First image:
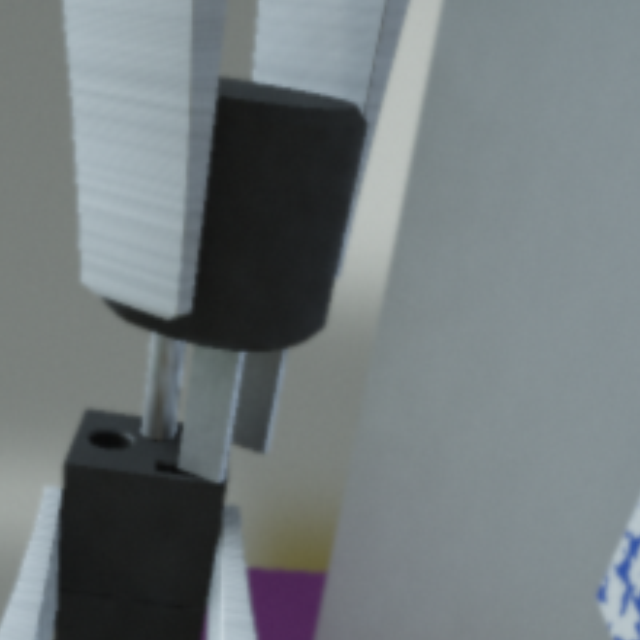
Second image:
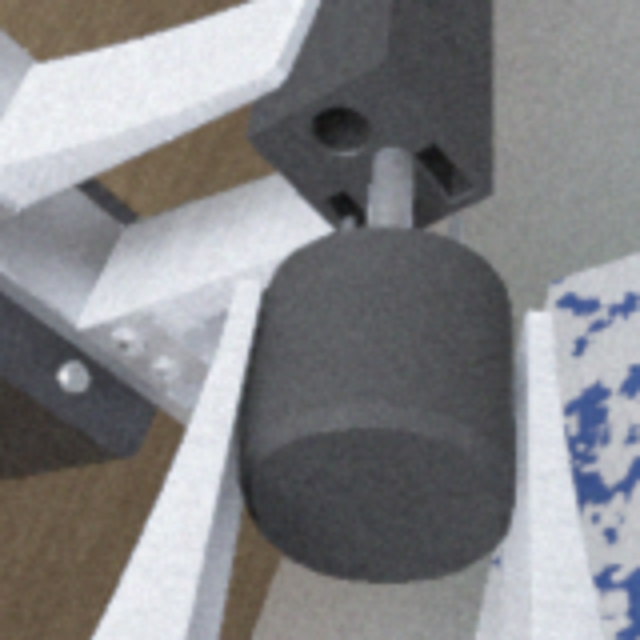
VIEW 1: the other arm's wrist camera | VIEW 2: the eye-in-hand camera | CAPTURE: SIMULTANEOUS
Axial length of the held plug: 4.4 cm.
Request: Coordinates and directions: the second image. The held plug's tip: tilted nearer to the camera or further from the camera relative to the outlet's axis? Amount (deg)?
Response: 0°
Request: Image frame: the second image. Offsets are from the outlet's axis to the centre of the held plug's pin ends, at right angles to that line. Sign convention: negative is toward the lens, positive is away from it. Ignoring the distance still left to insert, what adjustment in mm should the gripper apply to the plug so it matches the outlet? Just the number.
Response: -4.5
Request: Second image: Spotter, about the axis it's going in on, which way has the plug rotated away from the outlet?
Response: Clockwise
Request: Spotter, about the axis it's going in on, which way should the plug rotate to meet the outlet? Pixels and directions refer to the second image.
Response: Counterclockwise
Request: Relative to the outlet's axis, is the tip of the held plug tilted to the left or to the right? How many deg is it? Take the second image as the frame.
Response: 0°
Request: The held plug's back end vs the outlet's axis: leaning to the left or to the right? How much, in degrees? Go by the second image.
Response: 0°
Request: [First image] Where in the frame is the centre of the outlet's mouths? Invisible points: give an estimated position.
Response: (152, 444)
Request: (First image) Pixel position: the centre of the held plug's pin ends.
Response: (192, 449)
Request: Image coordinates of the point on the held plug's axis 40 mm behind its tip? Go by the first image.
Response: (237, 129)
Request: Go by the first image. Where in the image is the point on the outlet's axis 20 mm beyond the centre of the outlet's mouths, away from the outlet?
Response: (169, 299)
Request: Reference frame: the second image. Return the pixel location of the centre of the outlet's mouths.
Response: (372, 167)
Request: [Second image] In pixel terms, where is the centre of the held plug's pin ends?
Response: (400, 201)
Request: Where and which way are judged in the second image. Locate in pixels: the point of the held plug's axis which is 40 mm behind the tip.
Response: (379, 477)
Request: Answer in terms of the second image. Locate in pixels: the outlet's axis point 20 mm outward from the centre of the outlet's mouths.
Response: (361, 293)
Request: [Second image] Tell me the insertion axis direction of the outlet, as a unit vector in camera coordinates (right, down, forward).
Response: [0.02, -0.79, 0.62]
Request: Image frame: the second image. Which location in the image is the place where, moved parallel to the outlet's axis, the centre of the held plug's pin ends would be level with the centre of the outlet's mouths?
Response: (400, 200)
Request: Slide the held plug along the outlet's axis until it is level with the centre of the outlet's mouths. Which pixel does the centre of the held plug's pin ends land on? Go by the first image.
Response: (192, 450)
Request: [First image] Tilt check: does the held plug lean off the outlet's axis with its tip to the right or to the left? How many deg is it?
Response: 0°
